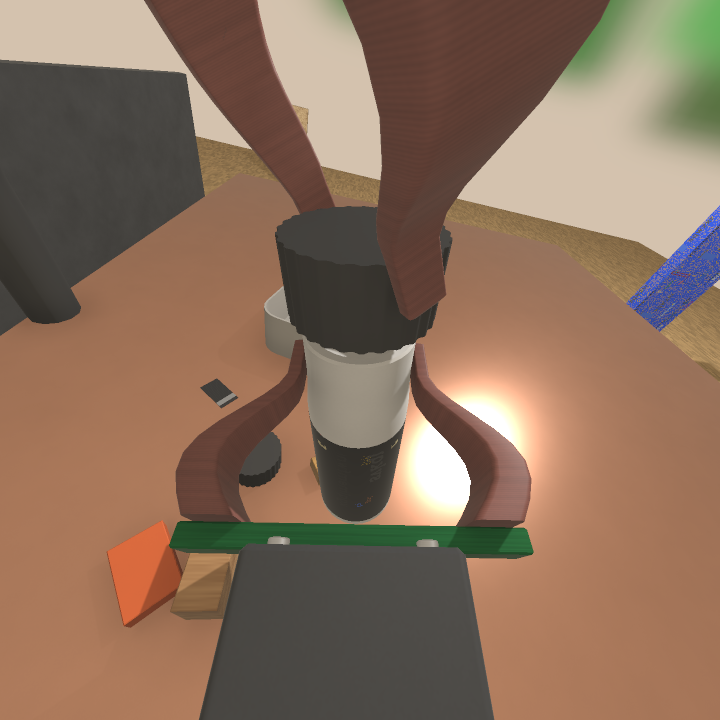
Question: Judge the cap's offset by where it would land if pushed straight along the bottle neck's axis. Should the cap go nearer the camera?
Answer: No
